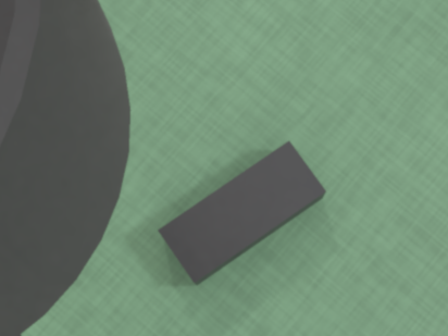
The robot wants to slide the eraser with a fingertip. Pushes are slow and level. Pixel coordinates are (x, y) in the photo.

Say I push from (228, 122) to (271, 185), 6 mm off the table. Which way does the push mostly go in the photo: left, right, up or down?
down

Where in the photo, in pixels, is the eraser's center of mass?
(242, 213)

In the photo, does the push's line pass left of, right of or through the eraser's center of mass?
Right of it

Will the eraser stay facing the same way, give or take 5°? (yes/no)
no
